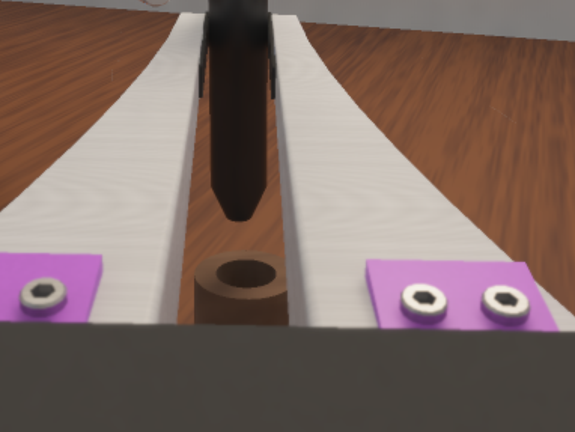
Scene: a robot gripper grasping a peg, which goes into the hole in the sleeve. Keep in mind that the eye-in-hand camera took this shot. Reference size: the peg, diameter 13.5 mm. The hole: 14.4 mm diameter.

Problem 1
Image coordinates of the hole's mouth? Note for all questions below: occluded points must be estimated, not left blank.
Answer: (246, 273)

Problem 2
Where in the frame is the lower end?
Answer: (238, 216)

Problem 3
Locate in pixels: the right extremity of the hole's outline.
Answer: (276, 273)

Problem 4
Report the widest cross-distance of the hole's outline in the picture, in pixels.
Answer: 60 px

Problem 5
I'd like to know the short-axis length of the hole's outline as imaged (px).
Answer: 28 px

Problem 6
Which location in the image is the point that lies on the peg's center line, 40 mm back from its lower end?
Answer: (238, 55)

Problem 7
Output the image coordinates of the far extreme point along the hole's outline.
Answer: (246, 259)

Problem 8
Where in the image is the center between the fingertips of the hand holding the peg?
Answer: (238, 25)

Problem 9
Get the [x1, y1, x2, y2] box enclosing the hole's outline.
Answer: [216, 259, 276, 287]

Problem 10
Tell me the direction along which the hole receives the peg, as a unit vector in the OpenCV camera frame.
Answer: [-0.01, 0.97, 0.23]

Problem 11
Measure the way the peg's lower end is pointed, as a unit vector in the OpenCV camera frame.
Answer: [0.00, 0.97, 0.26]

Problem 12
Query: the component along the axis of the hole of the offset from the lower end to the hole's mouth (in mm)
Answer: 12.2 mm

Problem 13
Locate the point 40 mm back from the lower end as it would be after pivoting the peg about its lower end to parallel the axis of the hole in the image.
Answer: (240, 53)

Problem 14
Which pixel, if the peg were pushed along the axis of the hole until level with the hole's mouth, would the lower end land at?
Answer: (238, 262)

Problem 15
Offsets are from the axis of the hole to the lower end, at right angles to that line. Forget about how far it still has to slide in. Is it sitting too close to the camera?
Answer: No

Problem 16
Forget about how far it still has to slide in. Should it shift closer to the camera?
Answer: Yes

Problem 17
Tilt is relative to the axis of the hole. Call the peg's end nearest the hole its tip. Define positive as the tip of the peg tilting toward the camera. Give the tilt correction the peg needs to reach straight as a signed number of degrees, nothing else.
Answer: 2

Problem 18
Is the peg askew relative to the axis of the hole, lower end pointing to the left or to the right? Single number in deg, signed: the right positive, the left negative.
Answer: 1
